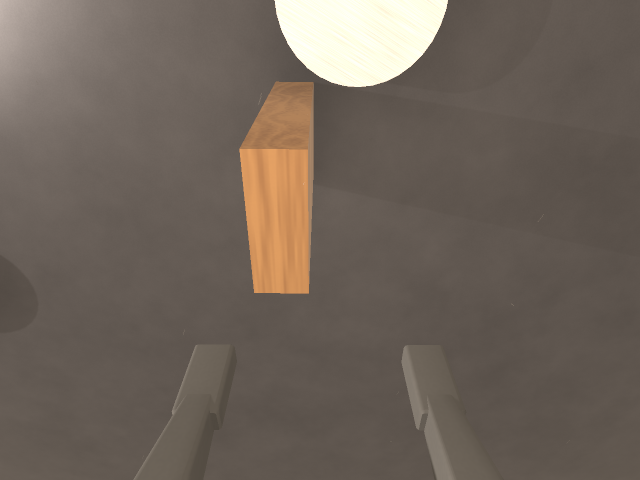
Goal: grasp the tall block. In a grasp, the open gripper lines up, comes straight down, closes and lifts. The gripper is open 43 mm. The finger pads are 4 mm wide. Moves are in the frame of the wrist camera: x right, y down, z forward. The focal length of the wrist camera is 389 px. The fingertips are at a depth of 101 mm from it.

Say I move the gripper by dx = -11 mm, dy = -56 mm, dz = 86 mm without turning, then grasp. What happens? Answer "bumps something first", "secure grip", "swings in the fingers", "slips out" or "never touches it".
secure grip

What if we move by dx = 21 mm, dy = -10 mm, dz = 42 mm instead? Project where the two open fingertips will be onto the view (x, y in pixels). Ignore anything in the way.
(317, 292) and (434, 292)
